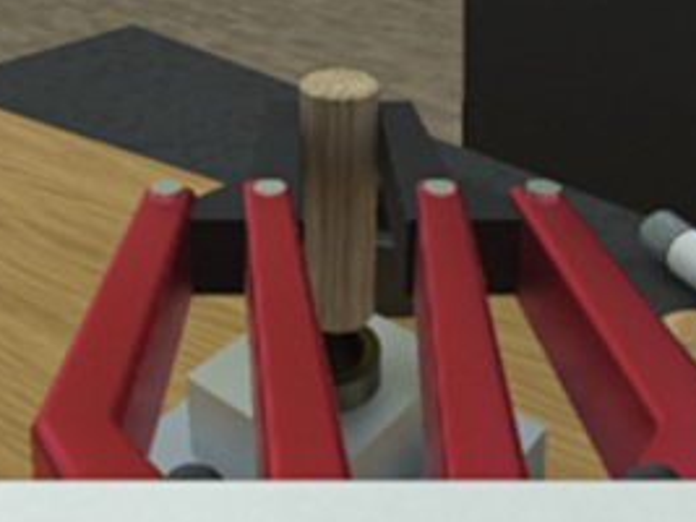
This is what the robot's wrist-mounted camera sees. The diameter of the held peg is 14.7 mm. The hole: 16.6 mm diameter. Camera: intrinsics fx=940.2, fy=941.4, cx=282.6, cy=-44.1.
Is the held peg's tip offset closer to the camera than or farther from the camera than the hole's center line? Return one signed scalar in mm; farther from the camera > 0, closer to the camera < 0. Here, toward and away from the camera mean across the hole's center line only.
+1
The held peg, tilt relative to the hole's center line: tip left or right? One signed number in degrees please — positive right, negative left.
-2
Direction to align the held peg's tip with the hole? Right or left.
left
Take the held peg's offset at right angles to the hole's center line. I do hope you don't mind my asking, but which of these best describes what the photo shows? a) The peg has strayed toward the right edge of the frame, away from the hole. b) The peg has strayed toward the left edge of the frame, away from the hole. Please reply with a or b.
a
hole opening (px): [323, 347]
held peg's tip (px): [335, 311]
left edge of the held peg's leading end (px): [302, 311]
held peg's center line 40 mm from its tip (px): [338, 121]
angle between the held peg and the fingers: 90 degrees
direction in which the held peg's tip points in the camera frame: [0.00, 0.97, 0.22]
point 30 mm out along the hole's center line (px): [318, 211]
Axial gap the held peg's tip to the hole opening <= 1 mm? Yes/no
no
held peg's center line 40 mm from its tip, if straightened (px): [330, 123]
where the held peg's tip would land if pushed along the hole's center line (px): [336, 344]
